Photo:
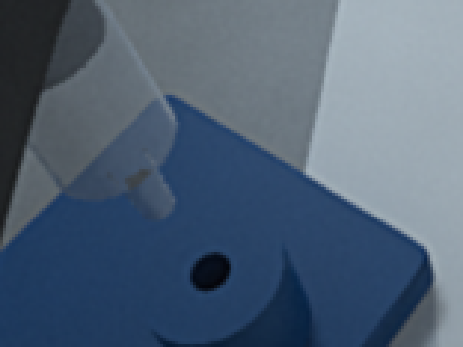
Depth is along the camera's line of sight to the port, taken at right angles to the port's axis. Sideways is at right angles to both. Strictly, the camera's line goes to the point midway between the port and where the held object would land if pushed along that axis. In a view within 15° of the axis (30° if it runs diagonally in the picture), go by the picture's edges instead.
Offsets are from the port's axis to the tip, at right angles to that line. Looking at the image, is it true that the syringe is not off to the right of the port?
Yes
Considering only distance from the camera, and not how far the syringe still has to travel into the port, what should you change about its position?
Move it closer to the camera
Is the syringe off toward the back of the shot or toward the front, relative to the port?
Toward the back
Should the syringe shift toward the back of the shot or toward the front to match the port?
Toward the front
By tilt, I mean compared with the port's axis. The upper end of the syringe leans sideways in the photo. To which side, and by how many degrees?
Left, 3°
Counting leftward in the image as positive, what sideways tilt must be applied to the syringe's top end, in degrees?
-3°
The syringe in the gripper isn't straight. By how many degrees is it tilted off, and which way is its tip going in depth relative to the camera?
5°, tip toward the camera
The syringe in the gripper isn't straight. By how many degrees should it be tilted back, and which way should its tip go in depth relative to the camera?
5°, tip away from the camera
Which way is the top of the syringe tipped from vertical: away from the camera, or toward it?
away
